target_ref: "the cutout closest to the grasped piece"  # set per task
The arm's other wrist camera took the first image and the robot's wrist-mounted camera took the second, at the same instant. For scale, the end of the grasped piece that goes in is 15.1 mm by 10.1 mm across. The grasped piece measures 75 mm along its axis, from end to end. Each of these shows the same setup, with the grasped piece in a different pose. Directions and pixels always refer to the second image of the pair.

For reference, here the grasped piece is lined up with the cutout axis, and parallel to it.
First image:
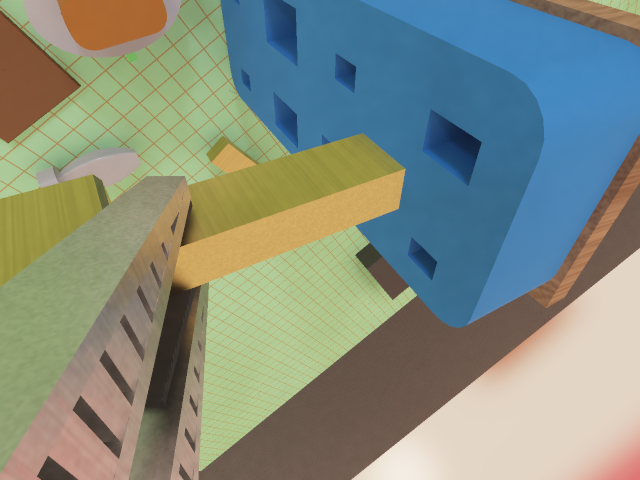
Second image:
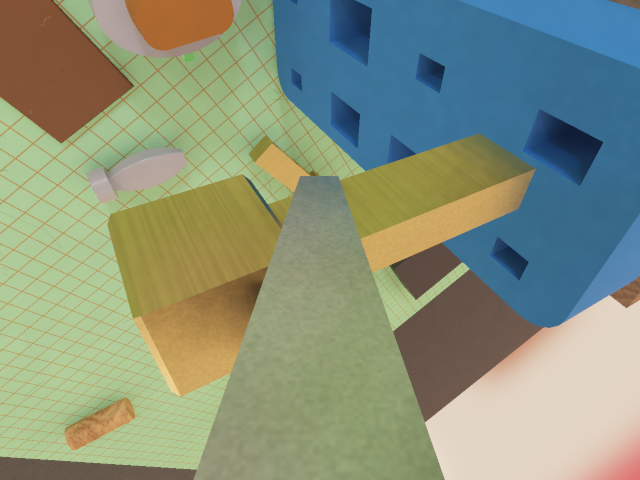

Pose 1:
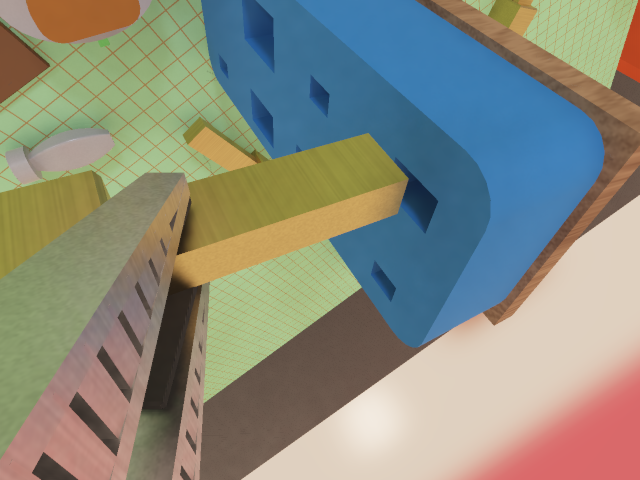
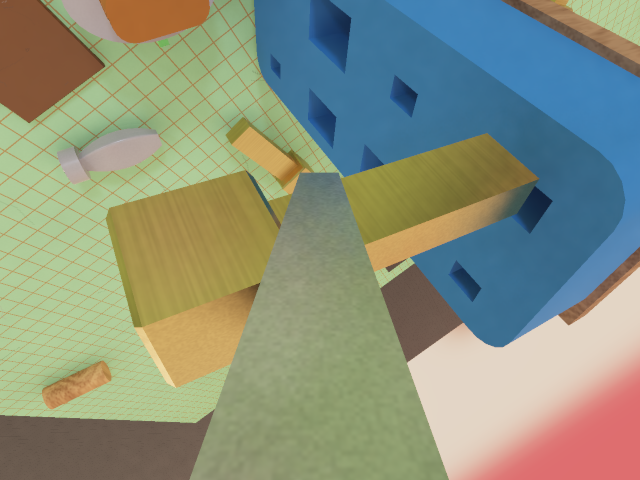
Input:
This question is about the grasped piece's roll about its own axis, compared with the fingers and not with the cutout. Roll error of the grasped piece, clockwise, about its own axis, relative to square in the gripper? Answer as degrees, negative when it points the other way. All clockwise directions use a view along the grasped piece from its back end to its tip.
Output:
8
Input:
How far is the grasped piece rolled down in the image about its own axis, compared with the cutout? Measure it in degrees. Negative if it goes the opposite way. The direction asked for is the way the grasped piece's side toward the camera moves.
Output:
1
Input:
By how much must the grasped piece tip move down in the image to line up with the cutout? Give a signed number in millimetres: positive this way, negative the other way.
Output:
6
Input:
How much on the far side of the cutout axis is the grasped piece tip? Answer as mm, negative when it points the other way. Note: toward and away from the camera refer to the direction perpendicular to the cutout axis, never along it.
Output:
-10
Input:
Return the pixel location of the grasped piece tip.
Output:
(501, 173)
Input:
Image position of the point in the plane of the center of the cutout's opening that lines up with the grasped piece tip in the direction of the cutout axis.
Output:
(536, 159)

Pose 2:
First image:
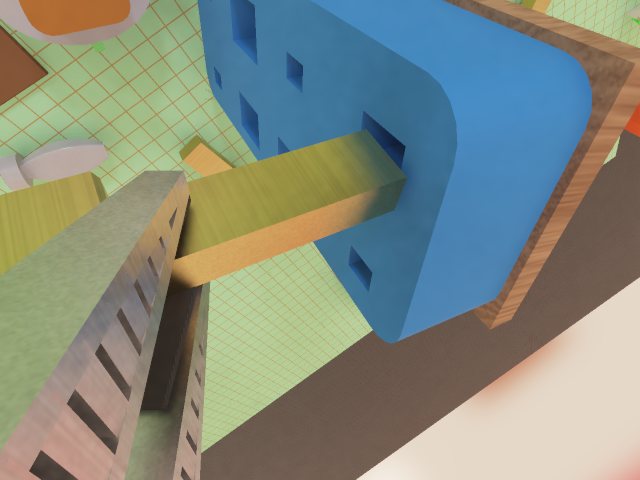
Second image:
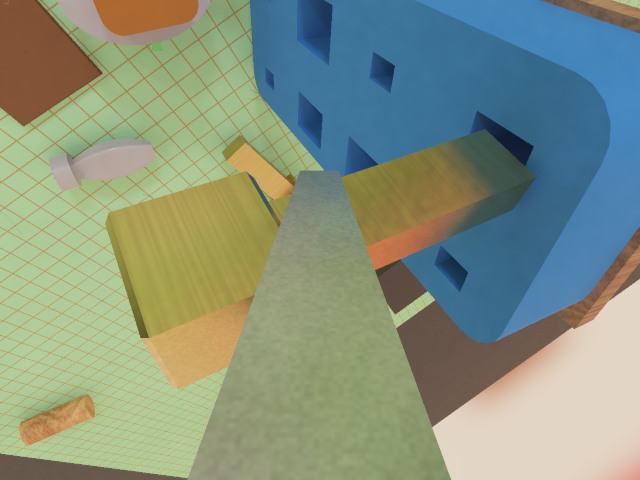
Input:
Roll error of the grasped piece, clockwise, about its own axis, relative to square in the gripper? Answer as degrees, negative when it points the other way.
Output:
11
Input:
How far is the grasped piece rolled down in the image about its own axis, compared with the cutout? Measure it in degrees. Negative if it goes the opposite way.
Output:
11
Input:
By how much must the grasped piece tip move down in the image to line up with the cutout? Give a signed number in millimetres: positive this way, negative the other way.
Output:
-4
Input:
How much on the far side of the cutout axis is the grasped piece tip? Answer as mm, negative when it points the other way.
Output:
-2
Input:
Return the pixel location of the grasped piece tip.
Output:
(498, 169)
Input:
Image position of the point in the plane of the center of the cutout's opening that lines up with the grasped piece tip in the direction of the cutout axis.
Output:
(505, 167)

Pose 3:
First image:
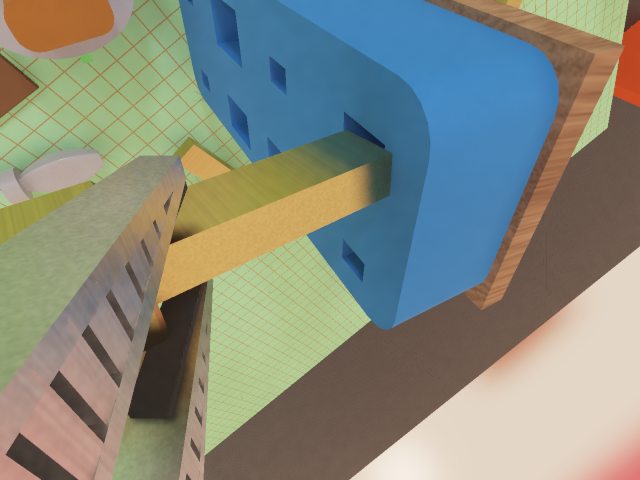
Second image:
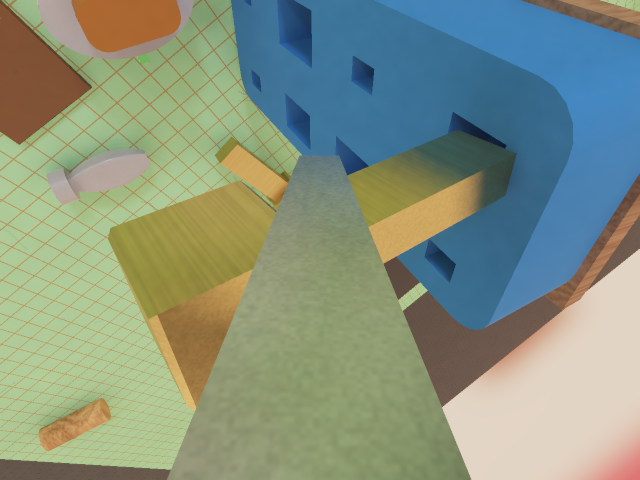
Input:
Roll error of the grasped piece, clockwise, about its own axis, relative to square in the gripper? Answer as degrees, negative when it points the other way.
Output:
-6
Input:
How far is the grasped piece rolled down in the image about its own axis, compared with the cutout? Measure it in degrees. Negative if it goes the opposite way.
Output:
-7
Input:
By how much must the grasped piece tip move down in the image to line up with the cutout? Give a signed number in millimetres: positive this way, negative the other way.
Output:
-3
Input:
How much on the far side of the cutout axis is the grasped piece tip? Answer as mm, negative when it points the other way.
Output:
-3
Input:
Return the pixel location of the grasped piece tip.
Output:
(481, 161)
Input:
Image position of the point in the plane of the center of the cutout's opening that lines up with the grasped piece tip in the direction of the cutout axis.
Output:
(485, 160)

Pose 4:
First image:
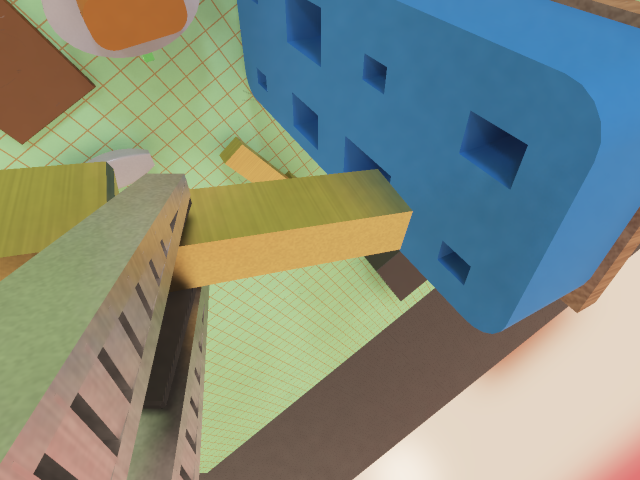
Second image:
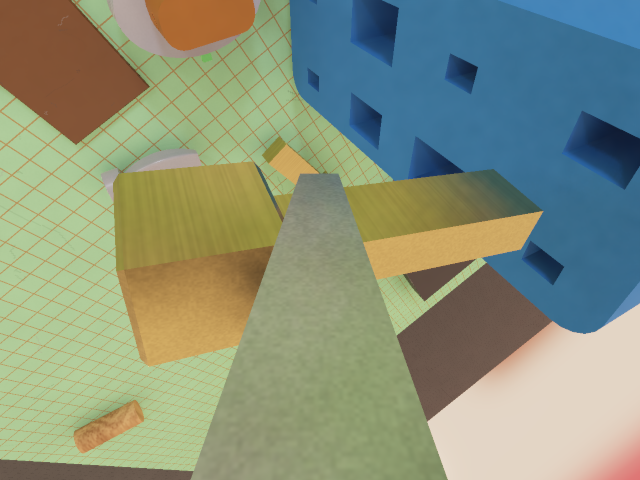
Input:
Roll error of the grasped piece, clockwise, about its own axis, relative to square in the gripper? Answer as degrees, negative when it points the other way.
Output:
-1
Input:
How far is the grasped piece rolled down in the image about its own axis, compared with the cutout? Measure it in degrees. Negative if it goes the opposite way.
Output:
0
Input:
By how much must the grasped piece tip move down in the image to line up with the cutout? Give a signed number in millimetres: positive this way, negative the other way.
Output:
-4
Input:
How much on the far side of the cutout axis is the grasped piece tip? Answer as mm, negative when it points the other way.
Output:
6
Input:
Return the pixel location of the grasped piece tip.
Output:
(506, 208)
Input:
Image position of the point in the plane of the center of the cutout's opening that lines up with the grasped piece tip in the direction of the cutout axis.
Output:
(588, 173)

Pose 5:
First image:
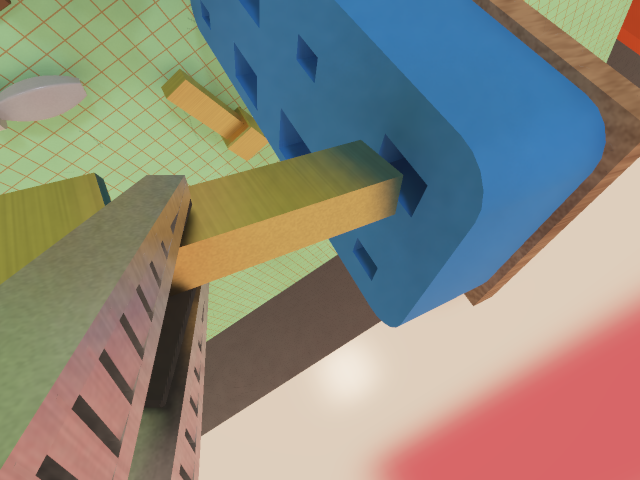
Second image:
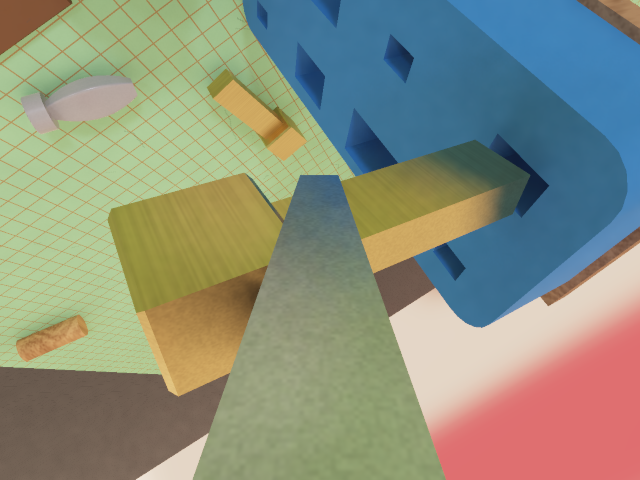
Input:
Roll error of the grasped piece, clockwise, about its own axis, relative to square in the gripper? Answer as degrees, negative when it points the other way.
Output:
0
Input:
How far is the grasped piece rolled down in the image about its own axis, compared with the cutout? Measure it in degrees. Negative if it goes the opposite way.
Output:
-14
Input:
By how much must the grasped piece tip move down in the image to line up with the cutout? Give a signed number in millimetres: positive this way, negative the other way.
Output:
1
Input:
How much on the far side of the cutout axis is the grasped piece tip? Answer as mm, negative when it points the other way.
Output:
-2
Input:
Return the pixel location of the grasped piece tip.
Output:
(493, 176)
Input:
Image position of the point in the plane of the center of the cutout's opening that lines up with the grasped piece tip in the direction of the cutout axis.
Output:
(513, 168)
